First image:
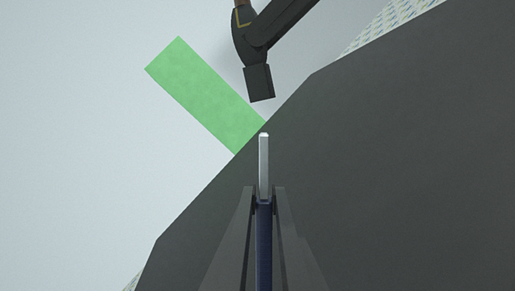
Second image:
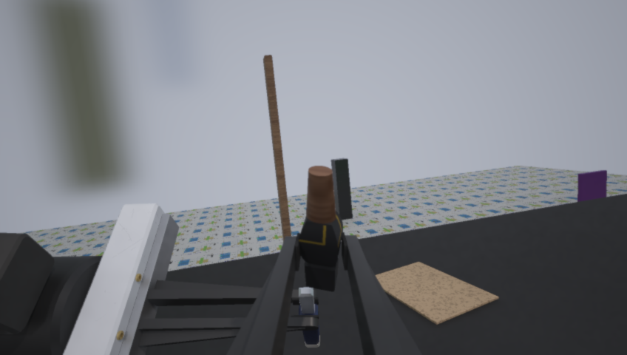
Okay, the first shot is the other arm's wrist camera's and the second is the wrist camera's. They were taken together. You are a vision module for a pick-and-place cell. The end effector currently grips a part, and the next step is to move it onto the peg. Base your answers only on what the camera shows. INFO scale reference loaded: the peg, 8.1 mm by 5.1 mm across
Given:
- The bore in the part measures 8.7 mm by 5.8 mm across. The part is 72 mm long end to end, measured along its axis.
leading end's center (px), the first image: [263, 100]
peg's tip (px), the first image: [263, 133]
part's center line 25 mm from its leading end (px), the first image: [253, 53]
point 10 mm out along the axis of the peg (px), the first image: [263, 113]
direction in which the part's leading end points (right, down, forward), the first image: [0.22, 0.96, 0.16]
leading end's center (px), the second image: [322, 279]
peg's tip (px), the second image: [305, 291]
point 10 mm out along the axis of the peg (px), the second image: [305, 284]
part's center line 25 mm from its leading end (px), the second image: [321, 249]
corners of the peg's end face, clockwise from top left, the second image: [300, 288], [311, 288], [311, 294], [299, 294]
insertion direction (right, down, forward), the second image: [0.03, 0.60, 0.80]
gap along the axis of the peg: 17 mm
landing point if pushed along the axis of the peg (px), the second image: [322, 290]
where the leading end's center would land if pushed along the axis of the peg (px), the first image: [263, 131]

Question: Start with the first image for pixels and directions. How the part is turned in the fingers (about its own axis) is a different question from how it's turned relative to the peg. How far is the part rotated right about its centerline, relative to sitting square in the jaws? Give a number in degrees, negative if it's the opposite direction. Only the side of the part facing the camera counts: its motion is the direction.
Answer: -13

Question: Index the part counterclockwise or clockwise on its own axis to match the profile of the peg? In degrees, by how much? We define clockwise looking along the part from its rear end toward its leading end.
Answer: 13 deg counterclockwise

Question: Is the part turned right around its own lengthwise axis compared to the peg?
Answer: no

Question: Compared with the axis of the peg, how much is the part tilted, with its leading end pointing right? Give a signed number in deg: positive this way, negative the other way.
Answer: 12

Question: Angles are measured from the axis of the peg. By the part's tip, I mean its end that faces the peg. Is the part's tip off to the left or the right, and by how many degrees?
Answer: The right, 12°

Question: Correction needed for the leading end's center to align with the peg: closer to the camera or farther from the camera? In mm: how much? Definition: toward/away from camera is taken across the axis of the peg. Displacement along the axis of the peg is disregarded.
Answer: 9 mm closer

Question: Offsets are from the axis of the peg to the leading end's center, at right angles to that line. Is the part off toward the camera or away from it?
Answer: away

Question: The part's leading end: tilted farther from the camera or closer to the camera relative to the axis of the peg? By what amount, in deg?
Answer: 0 deg

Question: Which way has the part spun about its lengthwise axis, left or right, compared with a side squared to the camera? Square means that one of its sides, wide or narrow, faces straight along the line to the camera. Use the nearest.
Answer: left

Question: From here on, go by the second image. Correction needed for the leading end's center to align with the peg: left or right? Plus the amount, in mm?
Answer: 9 mm left

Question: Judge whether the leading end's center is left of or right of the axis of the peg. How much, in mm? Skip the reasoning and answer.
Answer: 9 mm right
